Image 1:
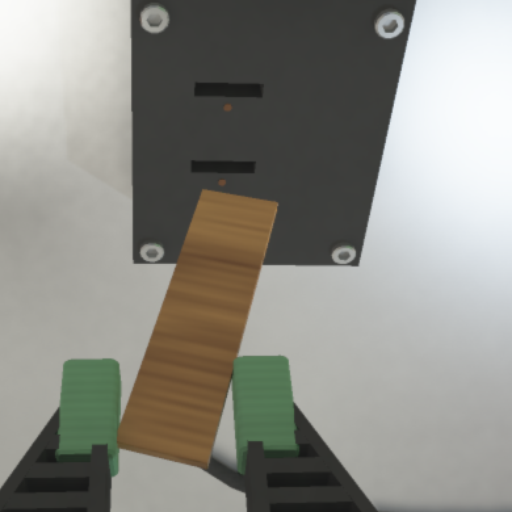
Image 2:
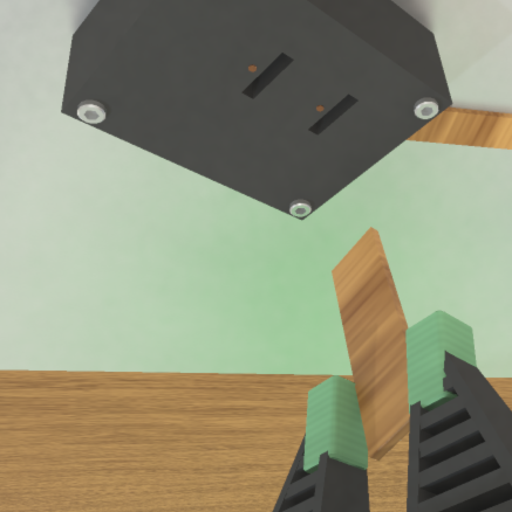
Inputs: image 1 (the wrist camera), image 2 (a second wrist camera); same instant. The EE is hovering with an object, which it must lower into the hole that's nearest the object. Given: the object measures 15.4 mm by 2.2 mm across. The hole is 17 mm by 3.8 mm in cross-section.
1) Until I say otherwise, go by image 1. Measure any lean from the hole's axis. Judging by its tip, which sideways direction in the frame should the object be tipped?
Left

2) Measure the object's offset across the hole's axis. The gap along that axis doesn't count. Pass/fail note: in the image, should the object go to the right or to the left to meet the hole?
To the right

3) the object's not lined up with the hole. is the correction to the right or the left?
to the right

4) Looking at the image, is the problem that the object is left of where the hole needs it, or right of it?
It's left of it.

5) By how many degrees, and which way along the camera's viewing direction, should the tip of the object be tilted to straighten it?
9° away from the camera

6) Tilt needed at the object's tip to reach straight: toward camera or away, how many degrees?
Away, 9°

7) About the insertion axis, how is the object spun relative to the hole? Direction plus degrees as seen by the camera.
CCW 2°
